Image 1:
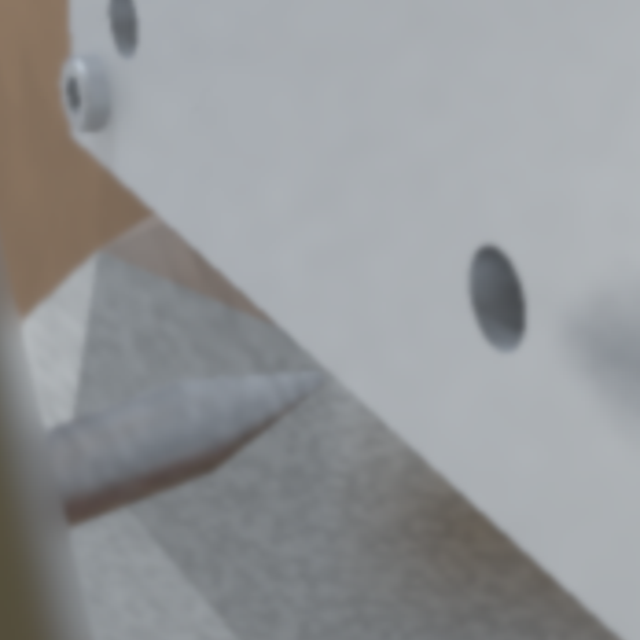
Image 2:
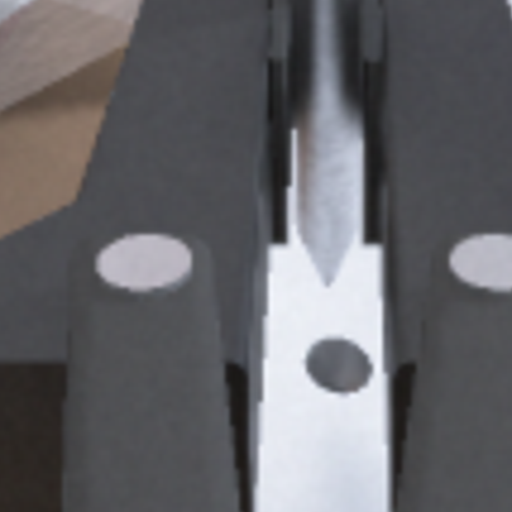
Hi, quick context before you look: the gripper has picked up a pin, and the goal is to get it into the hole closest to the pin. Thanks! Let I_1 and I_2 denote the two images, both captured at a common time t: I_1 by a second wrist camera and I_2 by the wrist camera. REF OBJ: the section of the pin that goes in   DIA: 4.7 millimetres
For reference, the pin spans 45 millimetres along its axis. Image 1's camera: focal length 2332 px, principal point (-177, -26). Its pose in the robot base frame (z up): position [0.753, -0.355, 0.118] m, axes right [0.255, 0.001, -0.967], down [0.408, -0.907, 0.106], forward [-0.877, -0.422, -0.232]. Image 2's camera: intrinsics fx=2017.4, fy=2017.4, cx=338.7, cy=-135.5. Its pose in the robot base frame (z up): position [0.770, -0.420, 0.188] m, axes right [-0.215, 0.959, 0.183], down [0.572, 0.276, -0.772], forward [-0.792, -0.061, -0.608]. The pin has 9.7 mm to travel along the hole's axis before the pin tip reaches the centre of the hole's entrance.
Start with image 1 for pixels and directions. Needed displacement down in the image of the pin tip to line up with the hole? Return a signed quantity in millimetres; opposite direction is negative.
-2
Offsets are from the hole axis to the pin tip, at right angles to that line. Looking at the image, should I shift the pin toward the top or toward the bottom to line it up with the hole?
Shift it toward the top of the image.
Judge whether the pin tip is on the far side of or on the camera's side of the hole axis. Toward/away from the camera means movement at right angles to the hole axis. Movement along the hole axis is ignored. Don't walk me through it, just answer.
Far side
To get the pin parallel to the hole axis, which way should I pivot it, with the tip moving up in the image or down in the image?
Down
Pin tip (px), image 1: (320, 378)
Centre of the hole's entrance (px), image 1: (497, 298)
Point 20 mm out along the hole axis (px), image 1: (120, 356)
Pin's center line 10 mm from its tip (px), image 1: (138, 448)
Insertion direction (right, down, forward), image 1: [0.97, -0.11, 0.23]
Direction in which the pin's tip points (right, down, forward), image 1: [0.93, -0.29, 0.24]
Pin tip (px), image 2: (327, 283)
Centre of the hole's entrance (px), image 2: (338, 365)
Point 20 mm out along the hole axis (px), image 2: (389, 195)
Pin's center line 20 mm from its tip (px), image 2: (326, 106)
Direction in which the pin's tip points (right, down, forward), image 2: [0.00, 0.75, 0.66]
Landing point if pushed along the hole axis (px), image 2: (305, 362)
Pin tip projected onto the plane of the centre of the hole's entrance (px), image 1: (497, 349)
